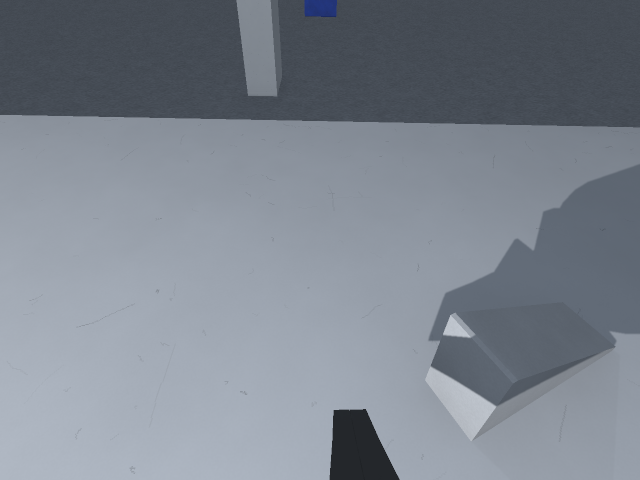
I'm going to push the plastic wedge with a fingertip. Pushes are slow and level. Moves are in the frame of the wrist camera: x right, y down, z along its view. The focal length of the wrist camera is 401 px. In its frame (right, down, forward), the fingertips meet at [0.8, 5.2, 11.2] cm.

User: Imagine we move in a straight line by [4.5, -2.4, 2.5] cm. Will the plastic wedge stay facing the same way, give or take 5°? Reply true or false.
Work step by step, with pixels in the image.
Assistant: The push goes from [349, 427] to [476, 323].
In the image, it goes mostly right.
The center of mass is at [513, 357]. Projected to the push's height, it's at [536, 323].
The push's line passes above the center of mass.
Pushing right, above the center of mass, turns it clockwise.
Answer: false

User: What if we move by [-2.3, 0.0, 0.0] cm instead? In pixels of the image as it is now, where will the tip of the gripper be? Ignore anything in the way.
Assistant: [266, 427]

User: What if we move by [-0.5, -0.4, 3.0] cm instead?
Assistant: [328, 378]
